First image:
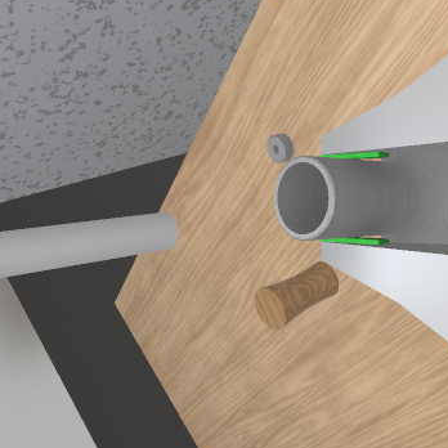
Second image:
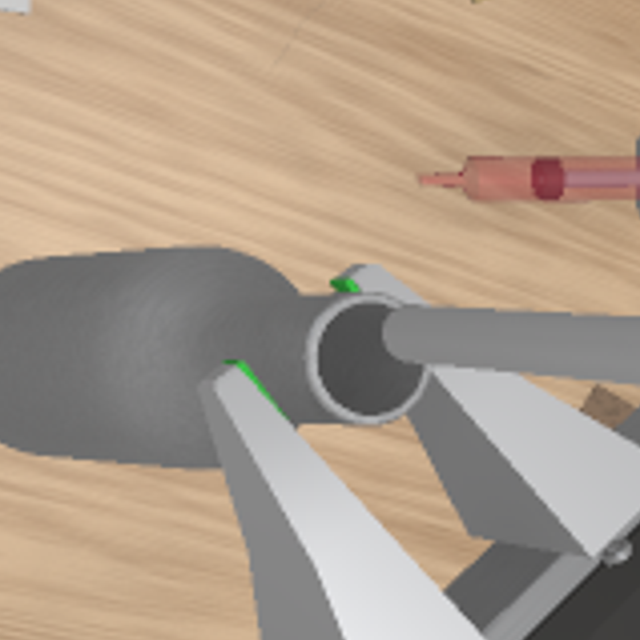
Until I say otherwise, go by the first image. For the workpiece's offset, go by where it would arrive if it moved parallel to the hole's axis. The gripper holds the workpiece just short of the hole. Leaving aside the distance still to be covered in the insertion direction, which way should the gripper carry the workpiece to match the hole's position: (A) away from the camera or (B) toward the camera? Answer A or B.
B
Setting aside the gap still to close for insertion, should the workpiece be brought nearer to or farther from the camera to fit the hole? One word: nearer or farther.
nearer
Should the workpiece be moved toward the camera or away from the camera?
toward the camera
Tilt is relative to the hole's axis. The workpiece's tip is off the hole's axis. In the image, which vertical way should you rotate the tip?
Down
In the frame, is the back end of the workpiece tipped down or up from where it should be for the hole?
down
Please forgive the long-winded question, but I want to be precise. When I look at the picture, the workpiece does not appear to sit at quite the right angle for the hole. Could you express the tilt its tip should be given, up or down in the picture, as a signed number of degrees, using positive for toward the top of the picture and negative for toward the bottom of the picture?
-5.0°
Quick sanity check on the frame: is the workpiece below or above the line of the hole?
Below
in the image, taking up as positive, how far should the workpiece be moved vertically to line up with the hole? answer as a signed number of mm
+5.9 mm
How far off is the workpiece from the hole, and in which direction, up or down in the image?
5.9 mm down
